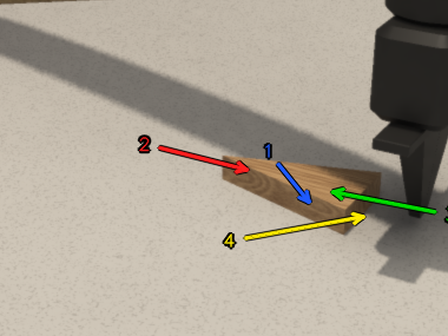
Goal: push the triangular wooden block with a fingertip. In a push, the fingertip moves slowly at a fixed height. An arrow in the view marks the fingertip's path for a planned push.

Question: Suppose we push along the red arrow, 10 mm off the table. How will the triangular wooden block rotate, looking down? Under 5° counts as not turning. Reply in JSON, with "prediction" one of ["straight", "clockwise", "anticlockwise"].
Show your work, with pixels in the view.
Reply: The push goes from [159, 147] to [246, 169].
In the view, it goes mostly right.
The center of mass is at [314, 190].
The push's line passes through the center of mass.
Pushing right, through the center of mass, slides it with almost no turn.
Answer: {"prediction": "straight"}
